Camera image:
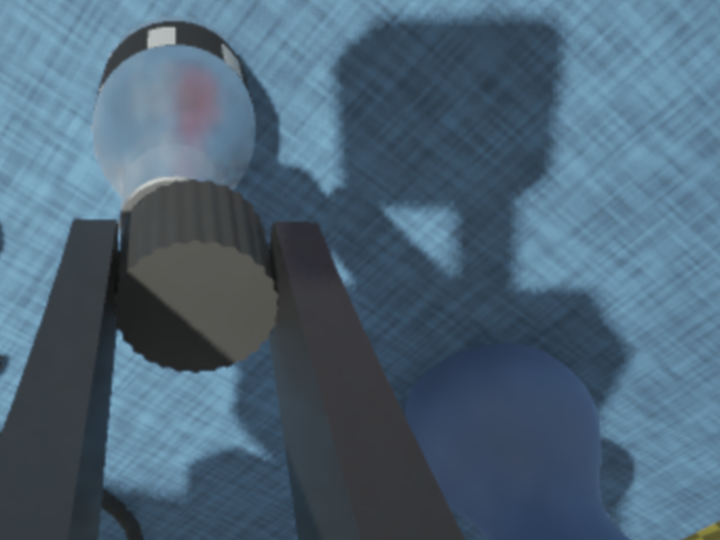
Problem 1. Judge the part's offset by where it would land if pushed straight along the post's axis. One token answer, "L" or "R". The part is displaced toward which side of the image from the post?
R
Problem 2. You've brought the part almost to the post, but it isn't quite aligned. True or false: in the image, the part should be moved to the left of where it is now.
True
